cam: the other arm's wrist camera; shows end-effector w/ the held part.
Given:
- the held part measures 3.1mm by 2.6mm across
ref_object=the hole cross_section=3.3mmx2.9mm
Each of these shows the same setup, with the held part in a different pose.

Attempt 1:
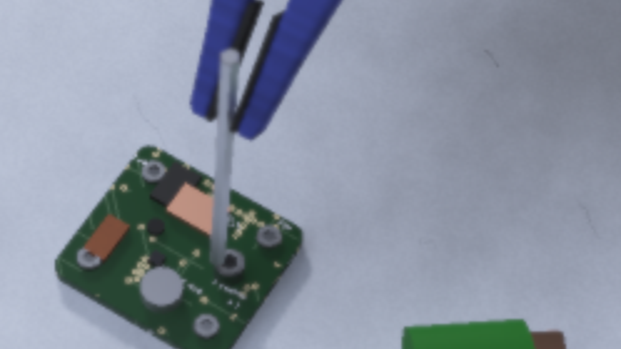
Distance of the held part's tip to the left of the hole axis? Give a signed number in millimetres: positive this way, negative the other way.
+2.2
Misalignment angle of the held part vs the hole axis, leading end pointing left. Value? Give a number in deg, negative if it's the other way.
-1
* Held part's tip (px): (217, 259)
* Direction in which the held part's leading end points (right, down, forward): [0.00, 0.41, 0.91]

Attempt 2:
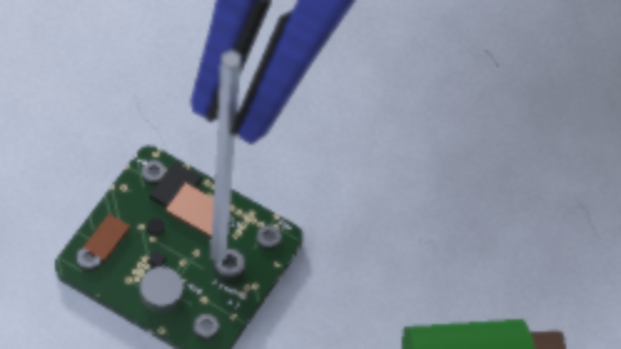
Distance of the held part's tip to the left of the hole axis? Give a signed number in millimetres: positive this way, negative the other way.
+2.1
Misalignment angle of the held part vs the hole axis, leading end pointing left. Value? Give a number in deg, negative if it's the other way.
-1
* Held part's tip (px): (218, 255)
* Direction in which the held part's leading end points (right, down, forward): [0.01, 0.37, 0.93]

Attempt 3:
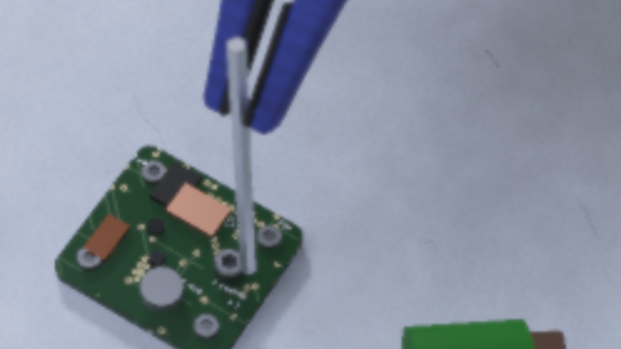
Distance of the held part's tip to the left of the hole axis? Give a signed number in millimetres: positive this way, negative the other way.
-3.5
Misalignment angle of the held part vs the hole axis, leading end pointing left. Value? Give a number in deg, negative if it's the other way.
-5
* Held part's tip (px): (248, 267)
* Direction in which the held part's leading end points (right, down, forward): [0.08, 0.45, 0.89]

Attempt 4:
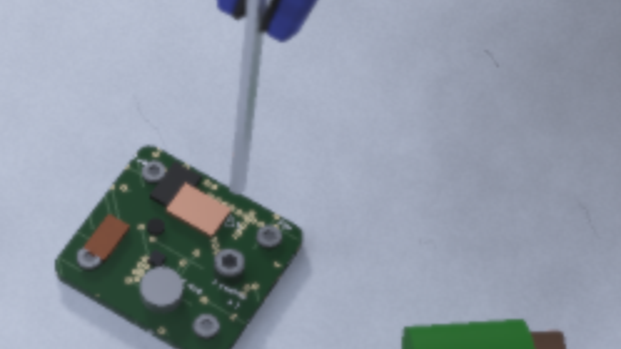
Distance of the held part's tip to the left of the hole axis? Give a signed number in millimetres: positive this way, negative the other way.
0.0
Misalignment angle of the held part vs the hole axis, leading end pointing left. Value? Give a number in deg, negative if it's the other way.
0
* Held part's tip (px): (237, 187)
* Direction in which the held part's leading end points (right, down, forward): [-0.01, 0.40, 0.92]

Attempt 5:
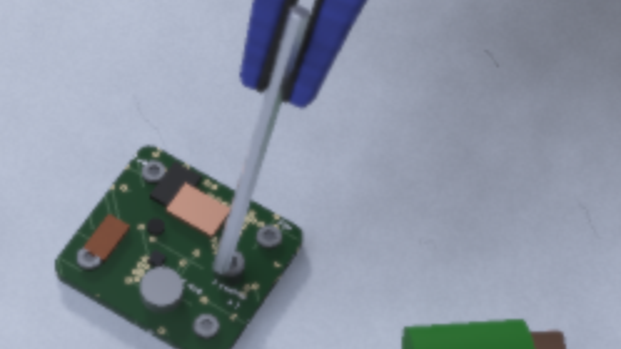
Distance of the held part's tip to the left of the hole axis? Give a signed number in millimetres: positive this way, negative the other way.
+1.5
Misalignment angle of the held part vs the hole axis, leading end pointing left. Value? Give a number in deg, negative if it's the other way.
+7
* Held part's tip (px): (220, 268)
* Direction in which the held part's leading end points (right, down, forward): [-0.16, 0.56, 0.81]

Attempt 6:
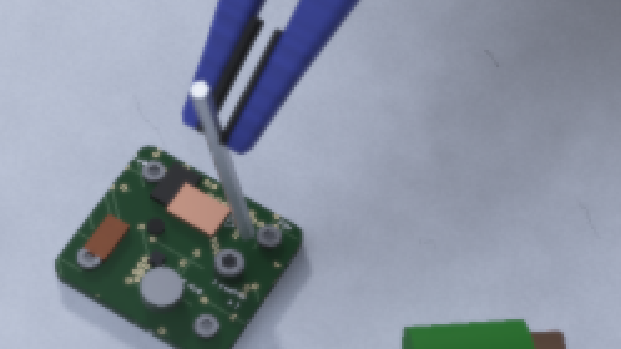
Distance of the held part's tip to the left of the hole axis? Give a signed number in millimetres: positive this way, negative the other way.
-2.6
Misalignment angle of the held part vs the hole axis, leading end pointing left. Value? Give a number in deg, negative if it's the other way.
-9
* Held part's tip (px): (247, 233)
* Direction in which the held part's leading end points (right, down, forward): [0.17, 0.25, 0.95]

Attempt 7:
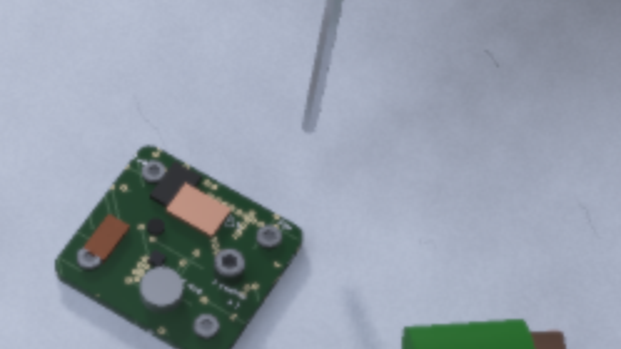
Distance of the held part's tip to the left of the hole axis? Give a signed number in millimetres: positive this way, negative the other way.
-10.8
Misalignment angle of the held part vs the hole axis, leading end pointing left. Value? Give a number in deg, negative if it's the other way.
+1
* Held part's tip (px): (309, 127)
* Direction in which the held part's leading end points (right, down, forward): [-0.03, 0.43, 0.90]

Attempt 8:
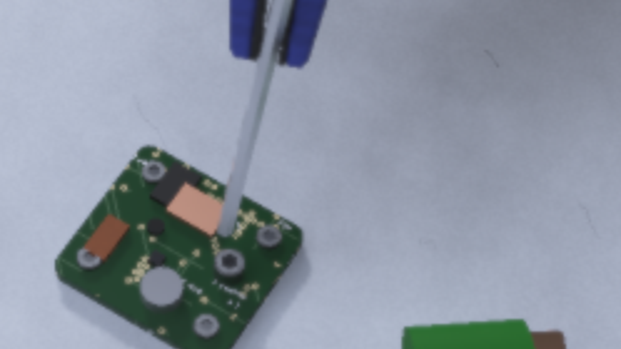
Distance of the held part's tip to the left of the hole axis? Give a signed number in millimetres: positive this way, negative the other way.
+1.4
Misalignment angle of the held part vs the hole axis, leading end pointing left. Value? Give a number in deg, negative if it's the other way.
+5
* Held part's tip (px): (224, 230)
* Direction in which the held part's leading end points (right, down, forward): [-0.11, 0.52, 0.85]
